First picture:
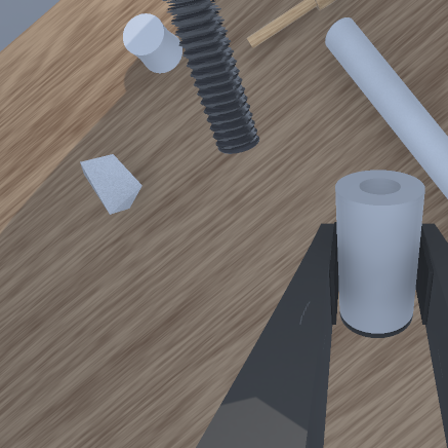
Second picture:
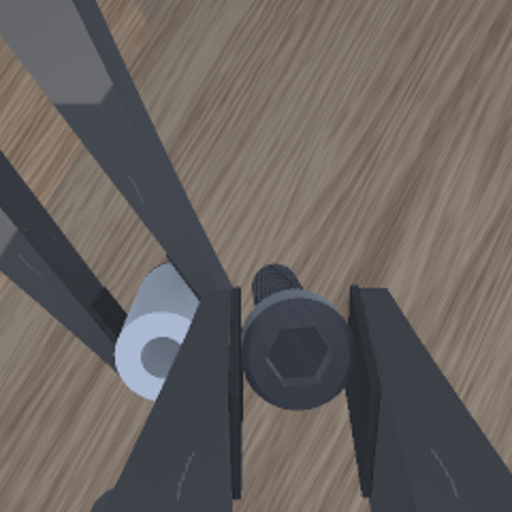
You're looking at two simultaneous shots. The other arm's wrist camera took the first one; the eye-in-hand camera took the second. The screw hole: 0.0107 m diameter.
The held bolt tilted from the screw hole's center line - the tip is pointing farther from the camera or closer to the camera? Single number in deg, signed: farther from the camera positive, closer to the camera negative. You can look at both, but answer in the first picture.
6
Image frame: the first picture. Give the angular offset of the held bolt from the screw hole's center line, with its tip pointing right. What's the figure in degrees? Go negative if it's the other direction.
8
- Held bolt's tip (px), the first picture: x=239, y=145
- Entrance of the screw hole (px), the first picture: x=380, y=186
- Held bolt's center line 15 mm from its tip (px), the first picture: x=216, y=77
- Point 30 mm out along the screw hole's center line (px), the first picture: x=383, y=55
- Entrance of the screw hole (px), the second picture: x=163, y=358
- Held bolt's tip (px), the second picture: x=274, y=286
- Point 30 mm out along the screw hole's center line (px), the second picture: x=147, y=417
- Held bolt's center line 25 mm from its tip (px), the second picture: x=281, y=306
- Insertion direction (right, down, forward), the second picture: [-0.01, -0.38, 0.93]
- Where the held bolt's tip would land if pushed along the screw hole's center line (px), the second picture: x=273, y=270
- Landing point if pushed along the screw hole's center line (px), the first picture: x=247, y=191
